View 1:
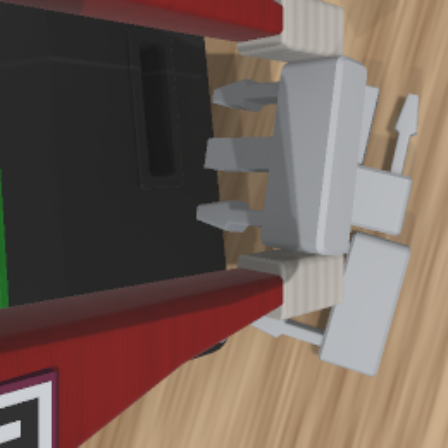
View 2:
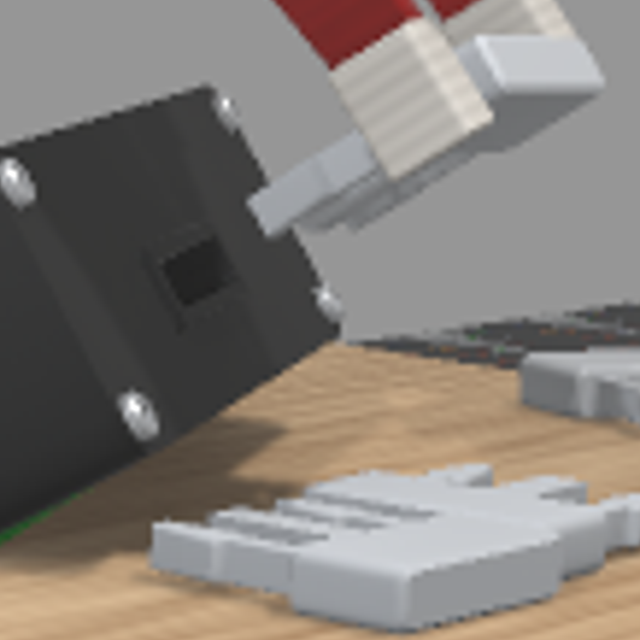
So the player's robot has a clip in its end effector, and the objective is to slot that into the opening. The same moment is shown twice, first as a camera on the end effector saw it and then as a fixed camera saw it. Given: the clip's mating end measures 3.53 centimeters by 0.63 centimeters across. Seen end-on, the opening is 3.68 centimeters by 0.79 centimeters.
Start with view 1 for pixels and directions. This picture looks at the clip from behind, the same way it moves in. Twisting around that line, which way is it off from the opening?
Clockwise.
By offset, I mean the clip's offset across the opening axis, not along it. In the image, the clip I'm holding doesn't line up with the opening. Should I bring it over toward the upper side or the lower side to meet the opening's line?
upper
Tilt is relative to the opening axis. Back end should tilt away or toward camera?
away
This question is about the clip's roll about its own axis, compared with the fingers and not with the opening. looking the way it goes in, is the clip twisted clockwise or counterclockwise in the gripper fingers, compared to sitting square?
clockwise
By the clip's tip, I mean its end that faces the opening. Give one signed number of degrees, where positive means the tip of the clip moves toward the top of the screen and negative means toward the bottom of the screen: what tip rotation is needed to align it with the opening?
-7
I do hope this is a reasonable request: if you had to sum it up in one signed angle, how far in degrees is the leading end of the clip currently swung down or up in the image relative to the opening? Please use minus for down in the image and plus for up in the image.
+7°
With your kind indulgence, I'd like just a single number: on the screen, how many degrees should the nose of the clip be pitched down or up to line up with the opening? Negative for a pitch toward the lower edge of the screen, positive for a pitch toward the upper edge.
-7°
